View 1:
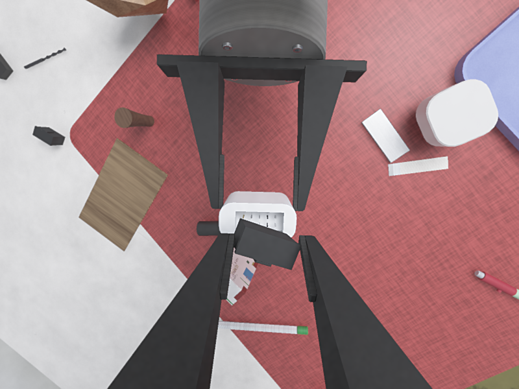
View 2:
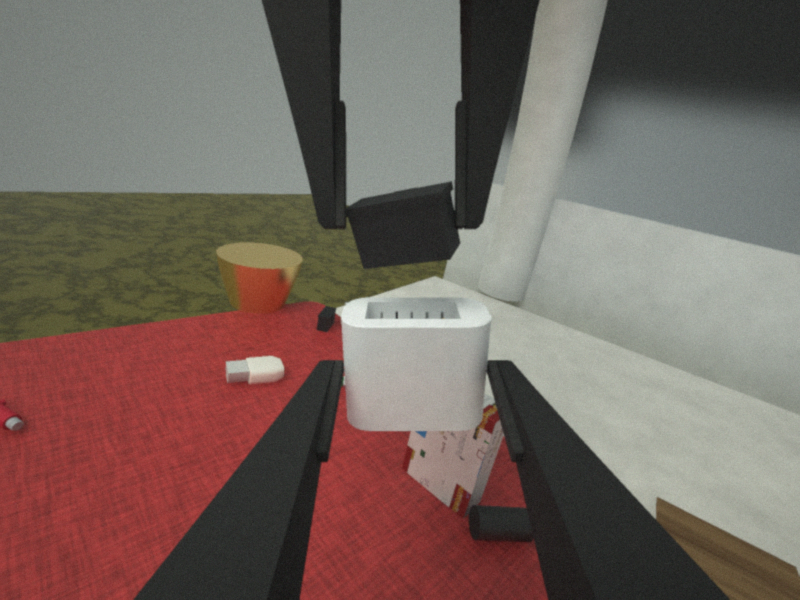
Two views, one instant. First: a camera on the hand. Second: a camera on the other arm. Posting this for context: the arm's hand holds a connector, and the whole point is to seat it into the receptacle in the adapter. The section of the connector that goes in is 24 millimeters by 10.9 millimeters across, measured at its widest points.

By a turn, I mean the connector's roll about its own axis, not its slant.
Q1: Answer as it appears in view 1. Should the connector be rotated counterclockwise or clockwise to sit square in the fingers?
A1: Counterclockwise
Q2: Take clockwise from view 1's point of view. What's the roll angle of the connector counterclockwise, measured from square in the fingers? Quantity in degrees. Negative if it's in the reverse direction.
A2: -20.4
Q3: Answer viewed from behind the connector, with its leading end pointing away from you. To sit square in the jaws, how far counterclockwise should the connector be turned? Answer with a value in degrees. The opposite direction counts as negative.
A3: 20.4
